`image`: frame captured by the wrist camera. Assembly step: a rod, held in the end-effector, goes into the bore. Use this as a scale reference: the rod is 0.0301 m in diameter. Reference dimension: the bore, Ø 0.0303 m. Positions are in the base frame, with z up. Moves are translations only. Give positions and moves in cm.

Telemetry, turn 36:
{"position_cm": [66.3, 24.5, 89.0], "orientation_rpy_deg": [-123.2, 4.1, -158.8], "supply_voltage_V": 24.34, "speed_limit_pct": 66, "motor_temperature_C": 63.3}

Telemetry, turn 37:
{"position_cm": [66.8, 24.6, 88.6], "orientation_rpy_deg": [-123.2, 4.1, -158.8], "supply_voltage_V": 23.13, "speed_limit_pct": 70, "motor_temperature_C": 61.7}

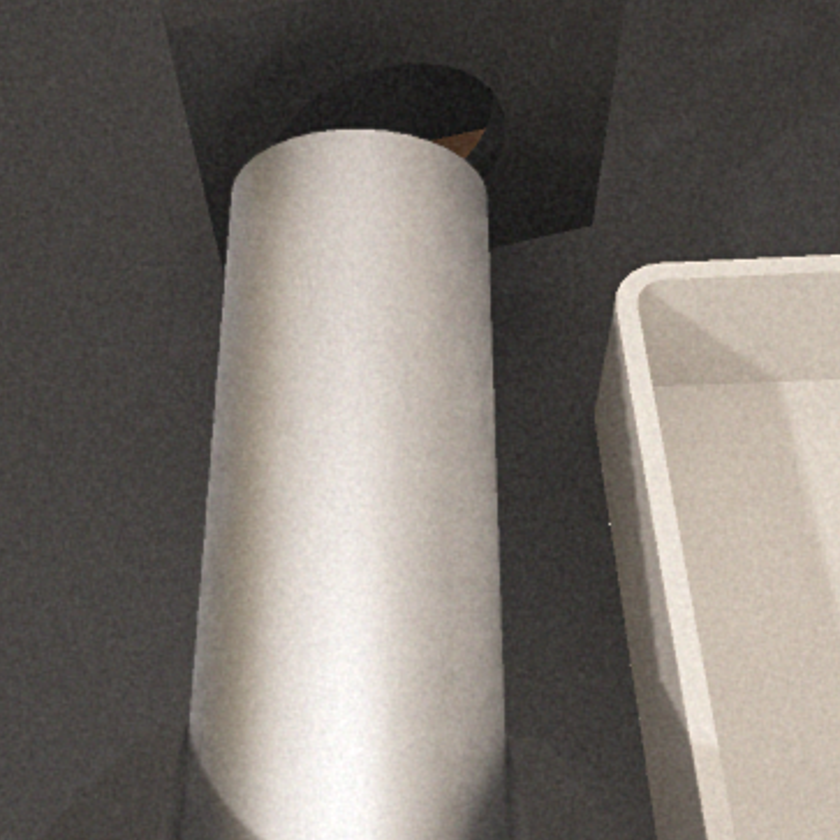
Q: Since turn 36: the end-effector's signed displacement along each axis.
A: [0.5, 0.1, -0.4]
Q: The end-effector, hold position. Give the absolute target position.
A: [66.8, 24.6, 88.6]
